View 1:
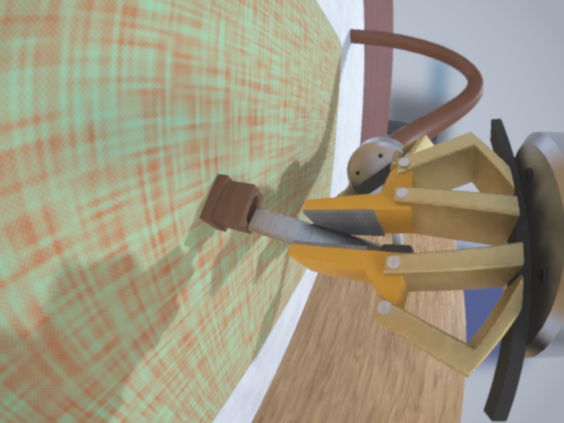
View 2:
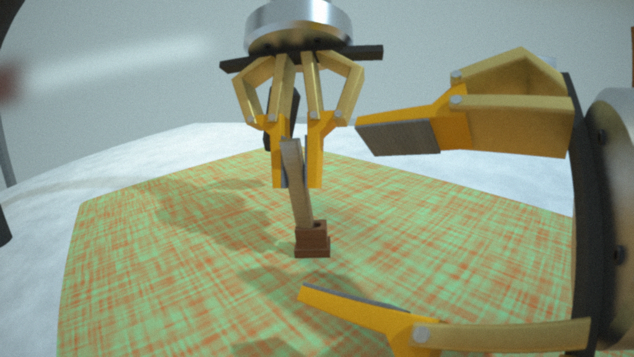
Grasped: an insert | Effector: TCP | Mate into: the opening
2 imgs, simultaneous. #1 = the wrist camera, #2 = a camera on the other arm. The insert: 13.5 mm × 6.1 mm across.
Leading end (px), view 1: (254, 218)
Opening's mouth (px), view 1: (253, 210)
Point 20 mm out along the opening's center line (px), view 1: (290, 217)
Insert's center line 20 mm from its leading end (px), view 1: (290, 230)
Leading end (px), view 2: (305, 225)
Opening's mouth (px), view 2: (310, 224)
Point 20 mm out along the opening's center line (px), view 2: (308, 199)
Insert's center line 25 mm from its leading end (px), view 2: (299, 195)
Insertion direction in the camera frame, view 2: [0.07, 0.93, 0.36]
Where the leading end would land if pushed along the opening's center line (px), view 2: (305, 226)
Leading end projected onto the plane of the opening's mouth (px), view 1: (252, 218)
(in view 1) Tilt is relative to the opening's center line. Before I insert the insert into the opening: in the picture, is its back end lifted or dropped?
Dropped
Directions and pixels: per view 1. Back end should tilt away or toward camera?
toward
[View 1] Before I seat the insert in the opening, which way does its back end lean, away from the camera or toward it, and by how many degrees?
Away from the camera, by 5 degrees.
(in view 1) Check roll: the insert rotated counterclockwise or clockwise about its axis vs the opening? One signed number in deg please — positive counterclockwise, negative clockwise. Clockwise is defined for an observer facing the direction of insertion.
-6
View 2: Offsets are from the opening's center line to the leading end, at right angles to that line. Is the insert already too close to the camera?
Yes
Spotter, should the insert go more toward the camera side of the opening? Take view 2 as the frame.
No
